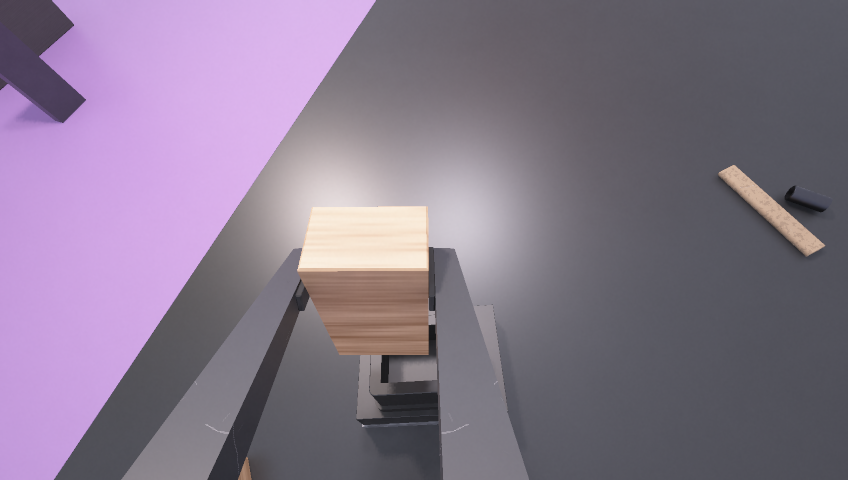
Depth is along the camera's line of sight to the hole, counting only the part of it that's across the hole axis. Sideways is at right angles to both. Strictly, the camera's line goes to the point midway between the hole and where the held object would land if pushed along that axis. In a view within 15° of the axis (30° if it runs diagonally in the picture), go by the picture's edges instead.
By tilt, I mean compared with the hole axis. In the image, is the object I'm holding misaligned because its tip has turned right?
No
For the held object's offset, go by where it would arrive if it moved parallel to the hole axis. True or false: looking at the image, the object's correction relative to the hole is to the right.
True
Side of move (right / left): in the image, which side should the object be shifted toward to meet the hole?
Right
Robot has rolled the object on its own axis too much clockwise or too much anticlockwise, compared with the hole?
clockwise
